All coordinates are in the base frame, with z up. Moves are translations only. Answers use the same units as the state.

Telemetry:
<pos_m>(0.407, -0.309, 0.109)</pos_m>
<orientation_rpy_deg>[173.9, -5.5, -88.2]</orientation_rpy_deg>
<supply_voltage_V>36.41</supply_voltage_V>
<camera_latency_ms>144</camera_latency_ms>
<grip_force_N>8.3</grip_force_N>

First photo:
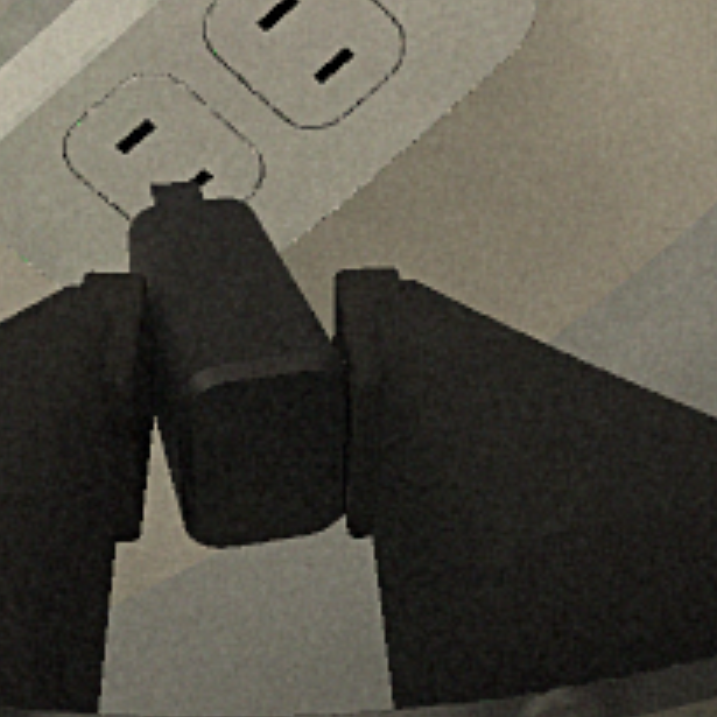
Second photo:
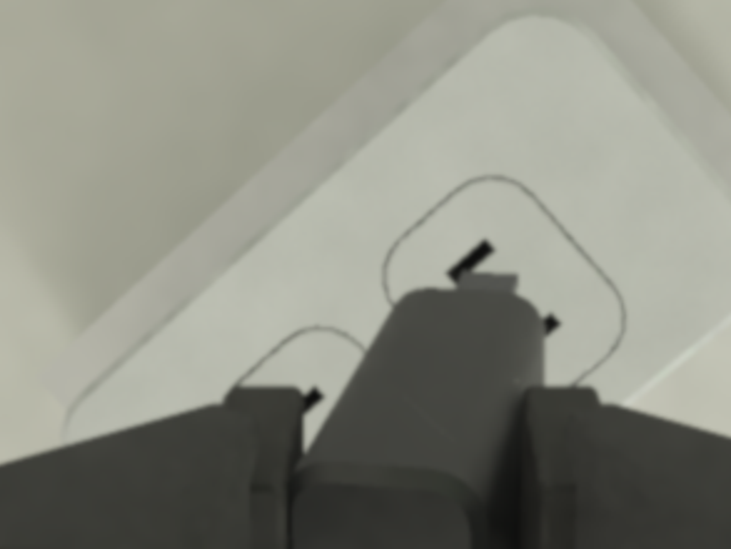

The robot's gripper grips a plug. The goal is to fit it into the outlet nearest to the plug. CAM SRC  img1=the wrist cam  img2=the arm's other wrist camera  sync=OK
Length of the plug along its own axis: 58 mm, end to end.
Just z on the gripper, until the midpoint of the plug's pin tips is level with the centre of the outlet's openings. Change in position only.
(0.000, 0.000, -0.019)
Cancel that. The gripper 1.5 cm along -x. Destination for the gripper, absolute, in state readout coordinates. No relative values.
(0.392, -0.309, 0.109)
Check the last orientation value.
[173.9, -5.5, -88.2]
